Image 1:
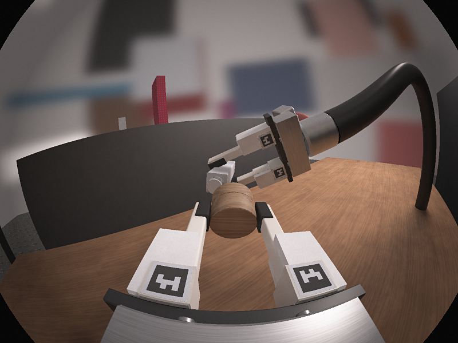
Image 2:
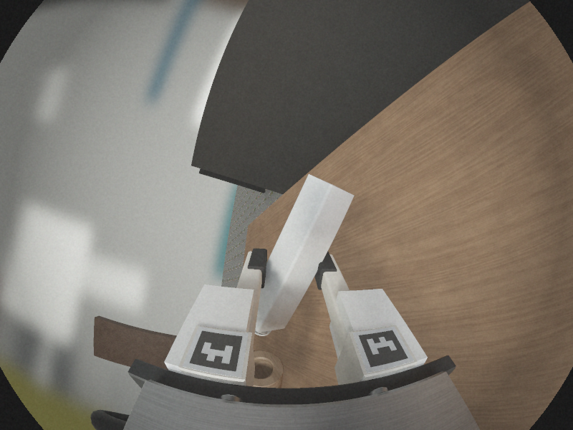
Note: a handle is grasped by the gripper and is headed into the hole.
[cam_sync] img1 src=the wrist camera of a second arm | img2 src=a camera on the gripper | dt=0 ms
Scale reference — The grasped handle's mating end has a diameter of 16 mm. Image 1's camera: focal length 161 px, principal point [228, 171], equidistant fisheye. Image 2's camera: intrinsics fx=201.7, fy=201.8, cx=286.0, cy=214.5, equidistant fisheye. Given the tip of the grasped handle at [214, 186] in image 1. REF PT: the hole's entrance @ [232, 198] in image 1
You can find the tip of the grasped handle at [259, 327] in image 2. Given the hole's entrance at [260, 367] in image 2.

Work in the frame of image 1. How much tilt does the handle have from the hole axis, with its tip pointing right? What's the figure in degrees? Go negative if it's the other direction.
-9

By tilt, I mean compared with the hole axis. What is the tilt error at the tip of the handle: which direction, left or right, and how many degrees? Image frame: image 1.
Left, 9°
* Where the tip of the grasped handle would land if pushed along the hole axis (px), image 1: [212, 205]
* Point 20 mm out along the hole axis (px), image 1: [231, 184]
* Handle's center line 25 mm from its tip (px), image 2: [273, 303]
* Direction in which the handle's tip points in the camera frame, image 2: [-0.39, 0.89, 0.24]
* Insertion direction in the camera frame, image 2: [-0.06, 0.96, 0.28]

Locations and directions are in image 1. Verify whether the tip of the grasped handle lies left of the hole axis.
Yes

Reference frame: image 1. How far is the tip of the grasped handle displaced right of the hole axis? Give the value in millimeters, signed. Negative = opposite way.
-16
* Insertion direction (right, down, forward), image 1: [0.01, 0.51, -0.86]

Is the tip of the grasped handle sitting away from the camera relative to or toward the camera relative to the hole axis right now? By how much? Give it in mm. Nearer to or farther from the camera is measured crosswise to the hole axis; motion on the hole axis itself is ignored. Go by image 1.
Away, 8 mm

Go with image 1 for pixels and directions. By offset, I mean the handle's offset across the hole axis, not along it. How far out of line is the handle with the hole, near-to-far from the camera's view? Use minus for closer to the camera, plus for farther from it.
+8 mm
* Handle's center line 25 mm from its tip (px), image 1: [219, 179]

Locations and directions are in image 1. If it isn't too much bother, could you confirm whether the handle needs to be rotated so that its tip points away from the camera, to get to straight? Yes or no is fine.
Yes

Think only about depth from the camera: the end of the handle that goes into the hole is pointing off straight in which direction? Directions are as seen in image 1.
Toward the camera
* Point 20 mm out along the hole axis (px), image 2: [259, 352]
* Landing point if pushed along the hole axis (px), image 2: [260, 348]

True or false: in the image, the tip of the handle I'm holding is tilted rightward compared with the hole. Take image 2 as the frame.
False

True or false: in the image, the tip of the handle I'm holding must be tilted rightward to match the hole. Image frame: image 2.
True

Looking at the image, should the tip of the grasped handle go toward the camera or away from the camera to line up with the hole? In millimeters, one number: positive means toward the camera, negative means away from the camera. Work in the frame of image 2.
18
